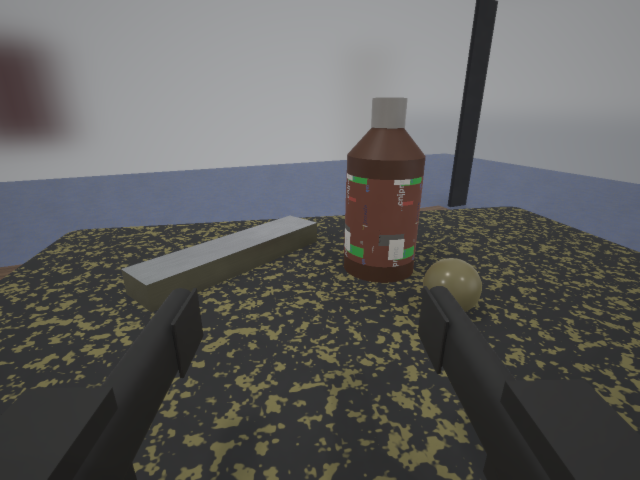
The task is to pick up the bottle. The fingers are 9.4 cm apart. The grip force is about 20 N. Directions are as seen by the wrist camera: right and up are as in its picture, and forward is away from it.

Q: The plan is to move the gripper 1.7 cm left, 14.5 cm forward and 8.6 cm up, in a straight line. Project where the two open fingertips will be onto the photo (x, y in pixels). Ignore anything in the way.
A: (239, 174) and (351, 174)

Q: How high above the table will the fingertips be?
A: 8.9 cm

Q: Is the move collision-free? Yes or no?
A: No
